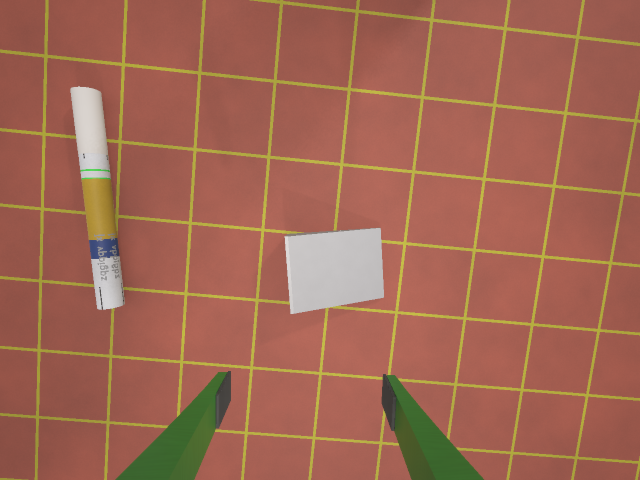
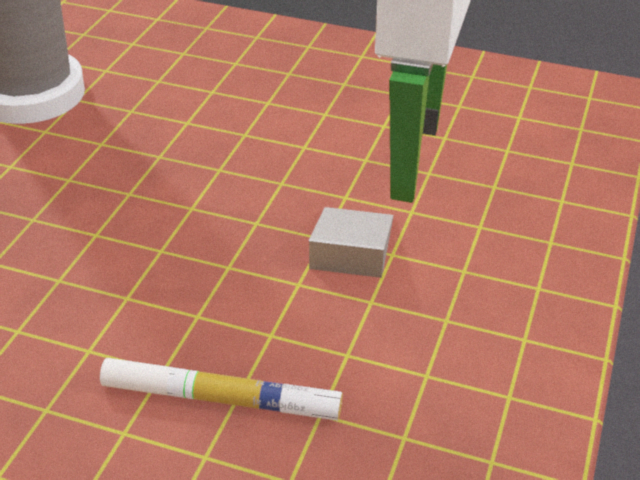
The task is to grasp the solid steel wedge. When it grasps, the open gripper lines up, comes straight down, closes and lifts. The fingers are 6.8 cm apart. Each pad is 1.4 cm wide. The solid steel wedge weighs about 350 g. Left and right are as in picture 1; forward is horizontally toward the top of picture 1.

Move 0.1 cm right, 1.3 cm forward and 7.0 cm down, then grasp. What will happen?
It slips out of the fingers as they lift.

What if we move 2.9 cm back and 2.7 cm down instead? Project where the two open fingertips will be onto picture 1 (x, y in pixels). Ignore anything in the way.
(244, 409) and (370, 411)

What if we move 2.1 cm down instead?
(241, 363) and (373, 366)

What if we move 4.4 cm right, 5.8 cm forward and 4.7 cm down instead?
(325, 245) and (442, 248)

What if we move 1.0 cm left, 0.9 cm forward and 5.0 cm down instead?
(234, 325) and (347, 328)

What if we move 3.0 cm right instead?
(297, 384) and (446, 387)

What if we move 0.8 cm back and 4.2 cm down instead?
(249, 360) and (366, 363)

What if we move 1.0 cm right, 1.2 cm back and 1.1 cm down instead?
(258, 396) and (397, 399)

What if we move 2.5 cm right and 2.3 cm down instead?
(290, 361) and (420, 364)
